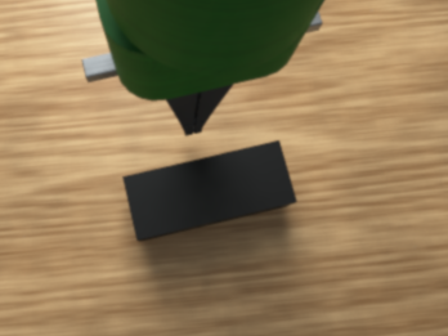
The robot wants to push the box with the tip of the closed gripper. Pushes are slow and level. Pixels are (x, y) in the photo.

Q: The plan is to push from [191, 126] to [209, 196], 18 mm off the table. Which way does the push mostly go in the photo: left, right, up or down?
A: down

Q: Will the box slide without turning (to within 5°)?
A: Yes.
